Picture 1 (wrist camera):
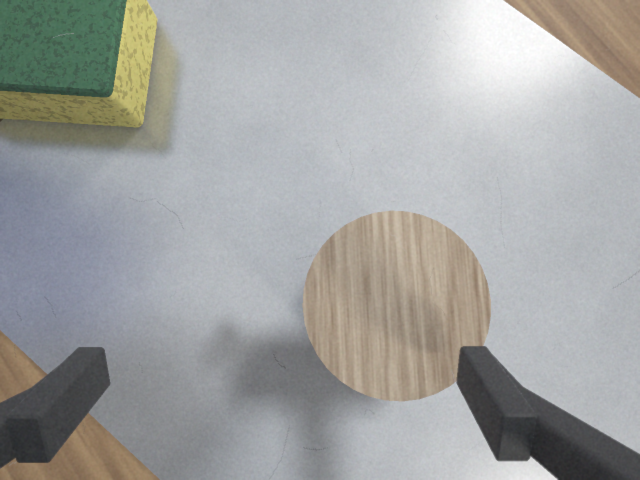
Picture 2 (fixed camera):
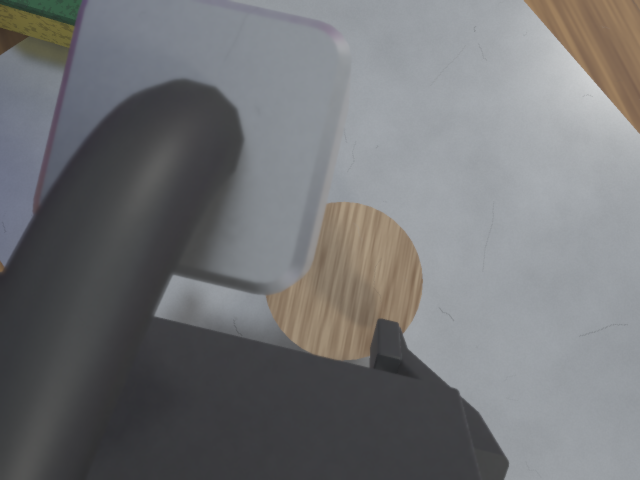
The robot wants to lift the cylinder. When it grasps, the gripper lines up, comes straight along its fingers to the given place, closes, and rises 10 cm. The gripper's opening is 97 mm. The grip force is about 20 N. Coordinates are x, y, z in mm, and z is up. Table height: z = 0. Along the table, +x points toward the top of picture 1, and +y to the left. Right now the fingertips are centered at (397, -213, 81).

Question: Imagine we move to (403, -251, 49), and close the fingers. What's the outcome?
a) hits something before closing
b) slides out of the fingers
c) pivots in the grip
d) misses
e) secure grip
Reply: e

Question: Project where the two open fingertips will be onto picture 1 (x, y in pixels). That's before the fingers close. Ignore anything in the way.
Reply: (261, 333) and (532, 333)
